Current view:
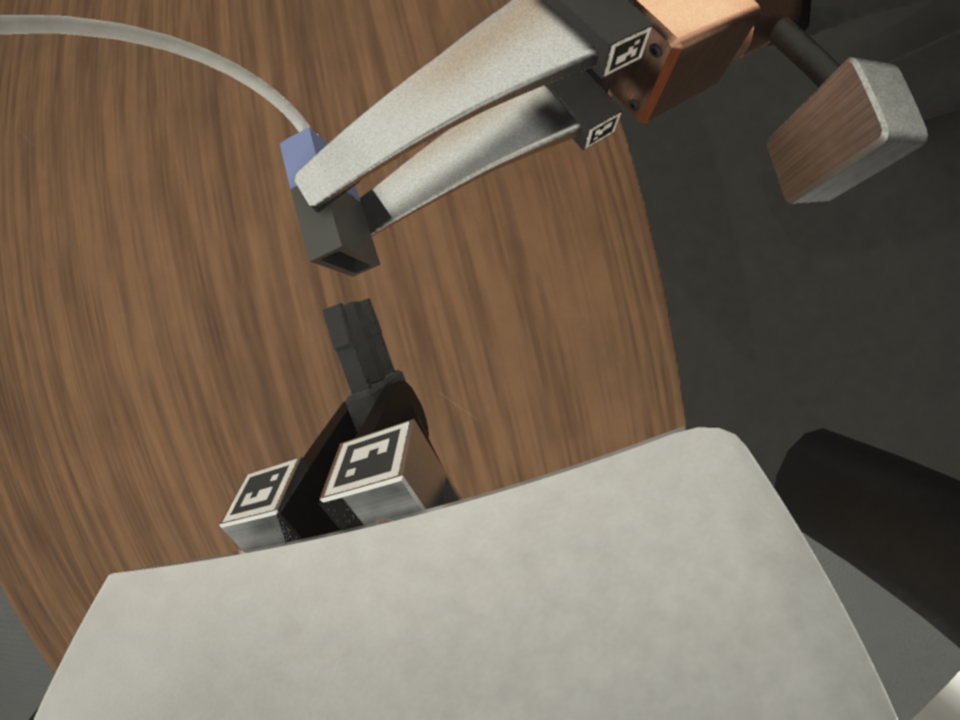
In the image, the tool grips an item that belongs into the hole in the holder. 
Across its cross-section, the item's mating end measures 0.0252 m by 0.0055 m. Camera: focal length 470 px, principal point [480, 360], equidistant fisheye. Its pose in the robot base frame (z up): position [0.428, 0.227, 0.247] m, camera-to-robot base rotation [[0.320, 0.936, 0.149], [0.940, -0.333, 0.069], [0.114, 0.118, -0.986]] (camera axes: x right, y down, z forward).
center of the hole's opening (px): [348, 263]
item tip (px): [347, 303]
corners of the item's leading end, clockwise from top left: [321, 310], [339, 303], [370, 298], [354, 304]
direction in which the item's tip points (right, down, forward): [-0.31, -0.94, -0.14]
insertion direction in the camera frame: [-0.34, -0.94, 0.03]
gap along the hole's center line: 15.0 mm
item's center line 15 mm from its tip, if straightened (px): [363, 354]
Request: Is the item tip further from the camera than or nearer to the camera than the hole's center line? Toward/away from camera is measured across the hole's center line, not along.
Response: nearer
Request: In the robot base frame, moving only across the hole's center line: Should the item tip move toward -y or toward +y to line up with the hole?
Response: +y
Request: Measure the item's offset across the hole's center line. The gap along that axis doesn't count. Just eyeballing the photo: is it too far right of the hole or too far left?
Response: It's too far left.
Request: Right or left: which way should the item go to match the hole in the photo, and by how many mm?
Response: Right, 3.7 mm
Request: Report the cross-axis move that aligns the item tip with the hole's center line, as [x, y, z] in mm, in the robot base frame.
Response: [2.1, 2.0, -11.3]
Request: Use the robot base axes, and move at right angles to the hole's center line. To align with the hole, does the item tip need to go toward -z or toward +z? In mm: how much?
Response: 11.3 mm -z
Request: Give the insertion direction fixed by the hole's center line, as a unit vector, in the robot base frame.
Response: [-0.98, 0.00, -0.18]
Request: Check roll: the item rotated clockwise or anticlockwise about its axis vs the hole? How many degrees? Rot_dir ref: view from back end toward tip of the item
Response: 2 deg anticlockwise
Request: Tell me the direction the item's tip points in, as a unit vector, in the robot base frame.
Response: [-1.00, 0.01, -0.01]
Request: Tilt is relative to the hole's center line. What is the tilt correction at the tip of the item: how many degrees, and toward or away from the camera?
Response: 10° away from the camera
